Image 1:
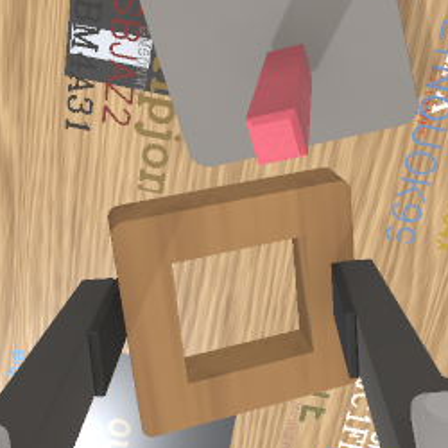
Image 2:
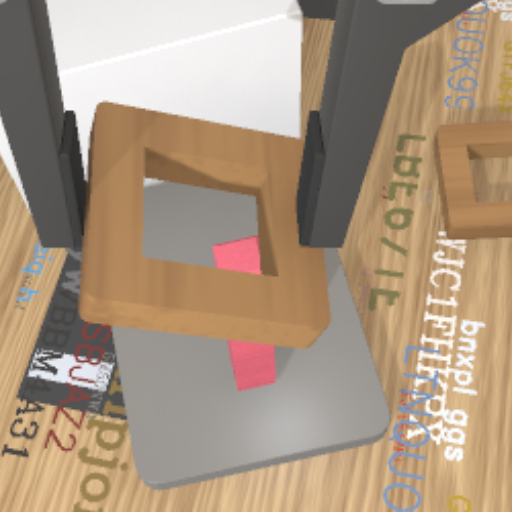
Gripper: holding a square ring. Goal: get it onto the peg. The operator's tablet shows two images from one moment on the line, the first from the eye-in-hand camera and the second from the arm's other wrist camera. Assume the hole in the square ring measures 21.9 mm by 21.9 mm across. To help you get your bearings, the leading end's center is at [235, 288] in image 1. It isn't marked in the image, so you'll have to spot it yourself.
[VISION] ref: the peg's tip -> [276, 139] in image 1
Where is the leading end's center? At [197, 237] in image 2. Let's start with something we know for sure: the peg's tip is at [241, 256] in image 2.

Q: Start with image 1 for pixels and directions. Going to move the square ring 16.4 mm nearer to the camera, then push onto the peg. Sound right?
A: Not yet. Swing the square ring's rear end 20° to the left and 9° further from the camera, pivoting on its leading end. Twist it 11° anticlockwise, as seen from its rear end. Then make that move, and guide it straight on.
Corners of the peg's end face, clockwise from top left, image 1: [253, 126], [290, 118], [299, 152], [263, 160]
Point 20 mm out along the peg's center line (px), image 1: [269, 179]
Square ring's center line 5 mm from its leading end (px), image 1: [242, 302]
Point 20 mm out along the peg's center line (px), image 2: [235, 200]
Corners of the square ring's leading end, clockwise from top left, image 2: [89, 130], [296, 168], [313, 351], [77, 322]
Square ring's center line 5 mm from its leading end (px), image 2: [206, 219]
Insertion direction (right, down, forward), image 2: [0.11, 0.41, 0.91]
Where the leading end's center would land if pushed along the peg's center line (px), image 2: [213, 322]
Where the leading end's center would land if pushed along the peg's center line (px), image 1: [252, 207]
